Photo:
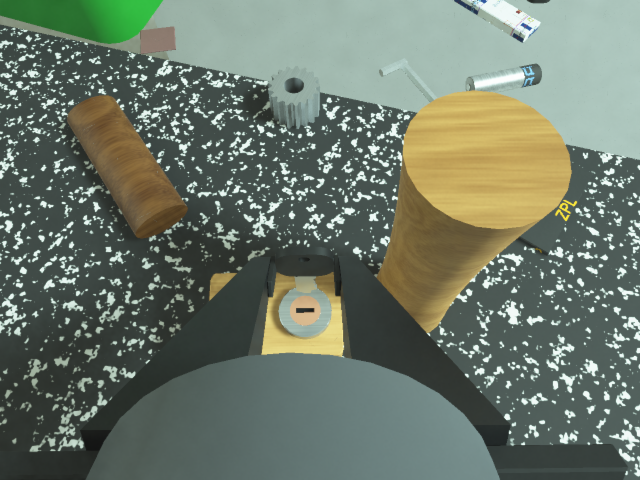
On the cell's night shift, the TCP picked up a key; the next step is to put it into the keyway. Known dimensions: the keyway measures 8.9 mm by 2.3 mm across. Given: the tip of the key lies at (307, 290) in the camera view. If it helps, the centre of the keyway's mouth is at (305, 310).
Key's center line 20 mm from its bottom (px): (305, 273)
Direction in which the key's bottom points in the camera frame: [0.01, 0.43, 0.90]
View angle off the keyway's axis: 17°
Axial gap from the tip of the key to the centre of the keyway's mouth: 32 mm
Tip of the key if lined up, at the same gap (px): (303, 288)
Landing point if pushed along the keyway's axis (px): (308, 312)
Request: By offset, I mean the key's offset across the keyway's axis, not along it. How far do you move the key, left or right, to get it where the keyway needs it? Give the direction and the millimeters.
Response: 2 mm left
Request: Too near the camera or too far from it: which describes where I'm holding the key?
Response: Too near the camera.
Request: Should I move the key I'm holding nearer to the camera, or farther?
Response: I should move it farther.
